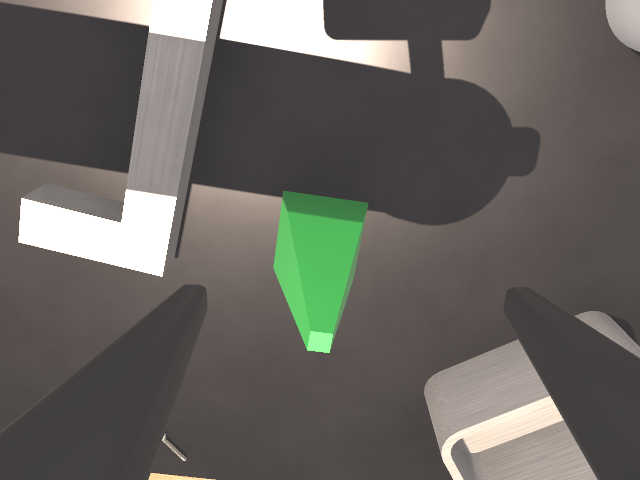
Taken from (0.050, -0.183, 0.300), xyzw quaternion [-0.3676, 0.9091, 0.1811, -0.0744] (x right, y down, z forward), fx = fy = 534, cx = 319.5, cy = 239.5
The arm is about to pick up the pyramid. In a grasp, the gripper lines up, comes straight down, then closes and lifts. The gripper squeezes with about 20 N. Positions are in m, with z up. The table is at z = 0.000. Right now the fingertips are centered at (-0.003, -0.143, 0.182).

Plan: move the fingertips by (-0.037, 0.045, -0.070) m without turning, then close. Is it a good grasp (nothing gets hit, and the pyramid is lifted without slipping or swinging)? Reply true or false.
true

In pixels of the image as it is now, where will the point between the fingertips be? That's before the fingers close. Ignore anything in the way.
(330, 342)

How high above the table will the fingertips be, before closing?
0.112 m
